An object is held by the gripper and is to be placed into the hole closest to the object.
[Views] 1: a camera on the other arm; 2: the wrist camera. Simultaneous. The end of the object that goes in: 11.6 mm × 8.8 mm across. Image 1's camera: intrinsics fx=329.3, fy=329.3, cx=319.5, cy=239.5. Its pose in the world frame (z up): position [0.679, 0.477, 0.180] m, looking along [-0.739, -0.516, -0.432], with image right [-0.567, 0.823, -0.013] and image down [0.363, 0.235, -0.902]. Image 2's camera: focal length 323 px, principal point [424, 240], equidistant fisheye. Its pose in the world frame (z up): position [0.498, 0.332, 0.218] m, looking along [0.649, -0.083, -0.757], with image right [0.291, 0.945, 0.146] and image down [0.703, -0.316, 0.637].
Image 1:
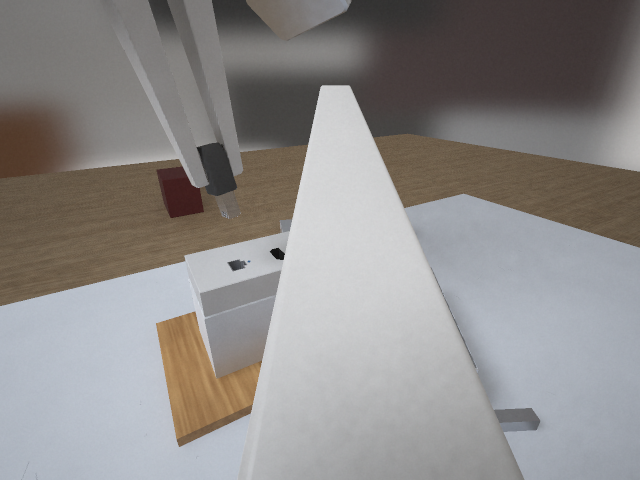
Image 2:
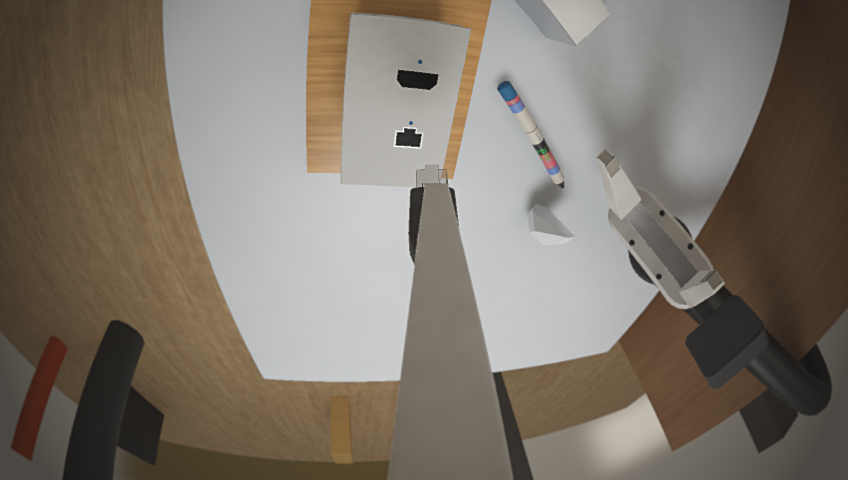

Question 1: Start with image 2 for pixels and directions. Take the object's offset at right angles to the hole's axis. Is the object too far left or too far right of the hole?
right
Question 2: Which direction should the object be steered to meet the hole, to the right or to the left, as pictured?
It should be steered to the left.
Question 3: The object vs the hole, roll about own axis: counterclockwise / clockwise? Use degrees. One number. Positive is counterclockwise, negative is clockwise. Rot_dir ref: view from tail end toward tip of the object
9.6
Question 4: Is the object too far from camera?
Yes
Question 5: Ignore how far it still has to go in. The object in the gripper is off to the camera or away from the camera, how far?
Away from the camera, 2 mm.
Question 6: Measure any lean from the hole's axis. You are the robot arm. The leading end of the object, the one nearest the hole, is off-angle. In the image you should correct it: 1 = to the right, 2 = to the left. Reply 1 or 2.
2
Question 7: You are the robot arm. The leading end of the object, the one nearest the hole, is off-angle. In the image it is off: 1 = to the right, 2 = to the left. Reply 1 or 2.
1
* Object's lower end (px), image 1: [230, 215]
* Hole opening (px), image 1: [236, 265]
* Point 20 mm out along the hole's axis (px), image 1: [232, 237]
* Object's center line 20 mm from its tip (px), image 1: [219, 182]
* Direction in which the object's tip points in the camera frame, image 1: [0.21, 0.89, 0.40]
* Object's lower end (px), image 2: [431, 175]
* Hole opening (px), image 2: [408, 139]
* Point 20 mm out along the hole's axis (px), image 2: [413, 157]
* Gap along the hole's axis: 36 mm
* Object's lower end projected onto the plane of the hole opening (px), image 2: [419, 140]
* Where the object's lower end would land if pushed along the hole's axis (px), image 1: [238, 268]
